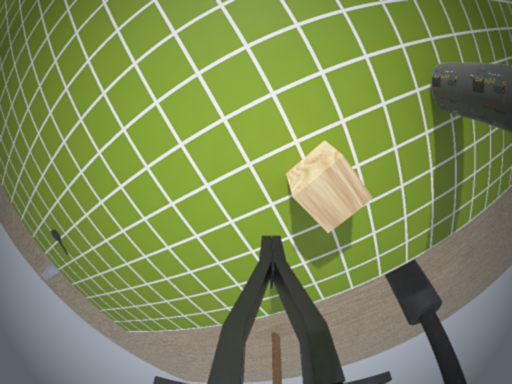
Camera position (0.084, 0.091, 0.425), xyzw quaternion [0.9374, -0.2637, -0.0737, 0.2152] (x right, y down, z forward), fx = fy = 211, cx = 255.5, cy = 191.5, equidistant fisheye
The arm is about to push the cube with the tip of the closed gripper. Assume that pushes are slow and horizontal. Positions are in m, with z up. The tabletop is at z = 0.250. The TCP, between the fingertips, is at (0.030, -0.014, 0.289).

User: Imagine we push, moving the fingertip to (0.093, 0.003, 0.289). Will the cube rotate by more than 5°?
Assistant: No

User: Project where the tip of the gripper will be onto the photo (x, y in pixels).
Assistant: (331, 195)

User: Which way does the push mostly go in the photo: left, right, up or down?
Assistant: right

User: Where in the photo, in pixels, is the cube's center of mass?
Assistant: (327, 184)
